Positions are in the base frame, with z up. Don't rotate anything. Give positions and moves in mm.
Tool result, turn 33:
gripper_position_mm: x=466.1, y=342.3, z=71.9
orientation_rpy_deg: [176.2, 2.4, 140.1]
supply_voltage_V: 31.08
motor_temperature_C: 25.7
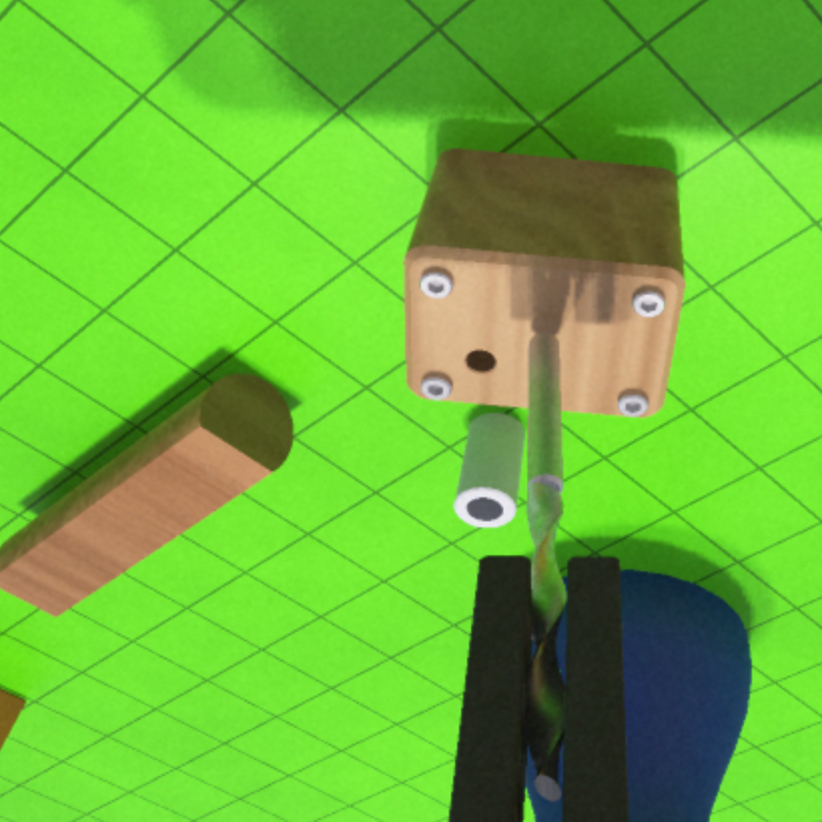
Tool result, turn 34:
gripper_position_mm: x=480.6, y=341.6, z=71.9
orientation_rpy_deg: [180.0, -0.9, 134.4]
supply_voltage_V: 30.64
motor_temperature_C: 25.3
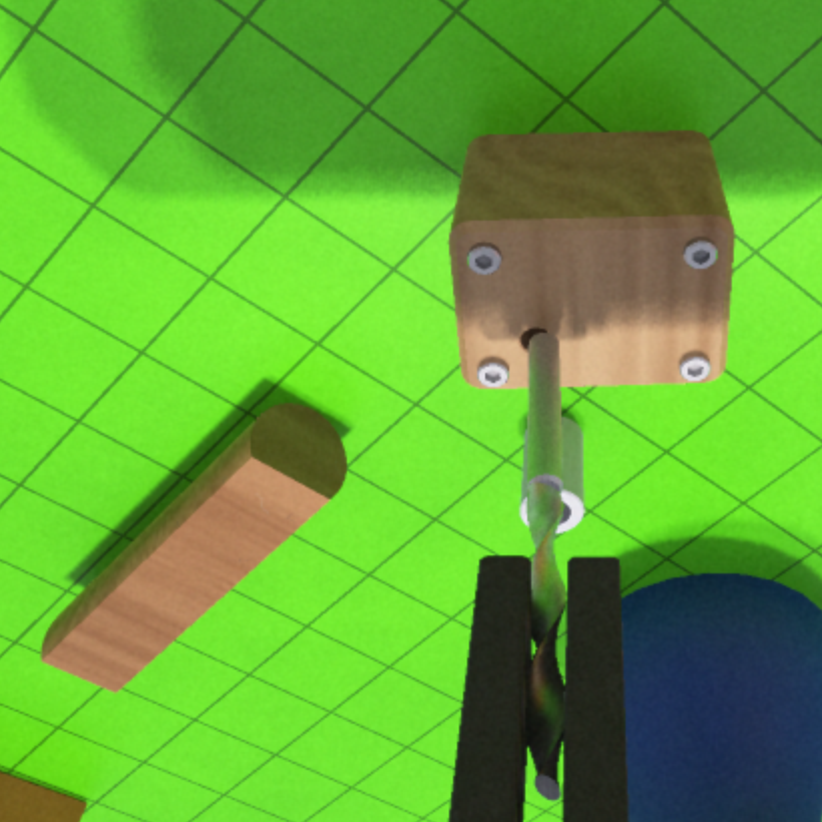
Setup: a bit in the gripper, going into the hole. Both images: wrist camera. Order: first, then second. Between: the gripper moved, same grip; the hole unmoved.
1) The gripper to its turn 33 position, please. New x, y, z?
x=466.1, y=342.3, z=71.9
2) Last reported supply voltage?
30.64 V
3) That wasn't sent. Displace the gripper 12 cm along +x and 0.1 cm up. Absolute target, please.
x=600.6, y=341.6, z=72.9
